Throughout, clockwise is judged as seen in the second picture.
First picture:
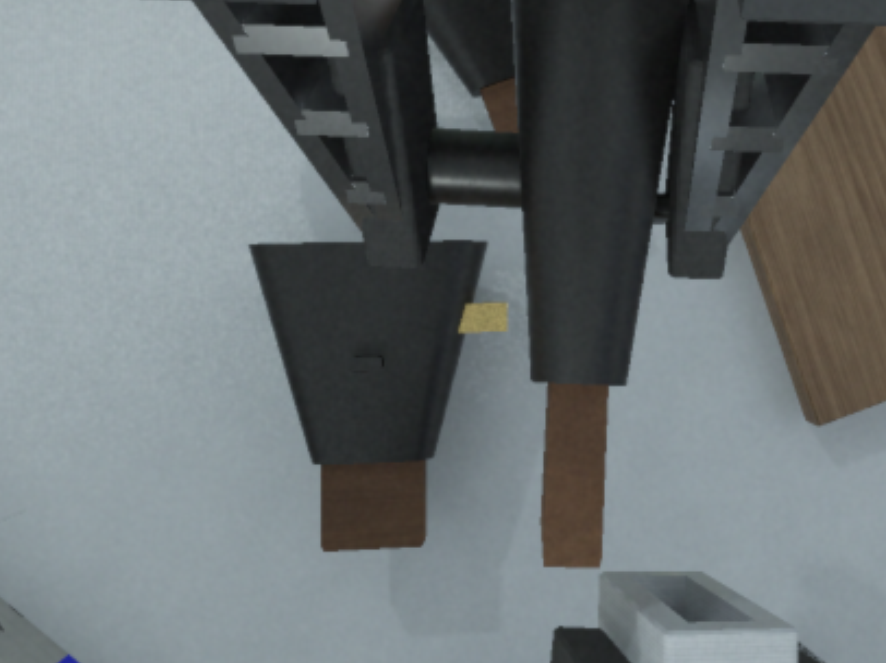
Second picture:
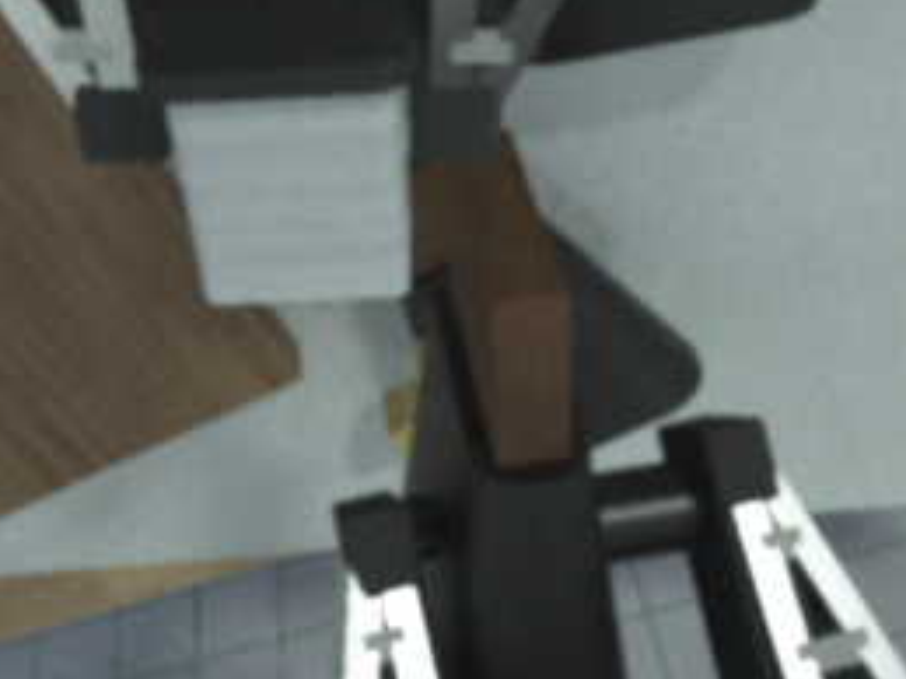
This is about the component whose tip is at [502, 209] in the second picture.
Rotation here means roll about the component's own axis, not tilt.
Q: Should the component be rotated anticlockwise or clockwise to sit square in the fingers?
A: Anticlockwise
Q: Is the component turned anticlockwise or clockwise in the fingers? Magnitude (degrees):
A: 5° clockwise
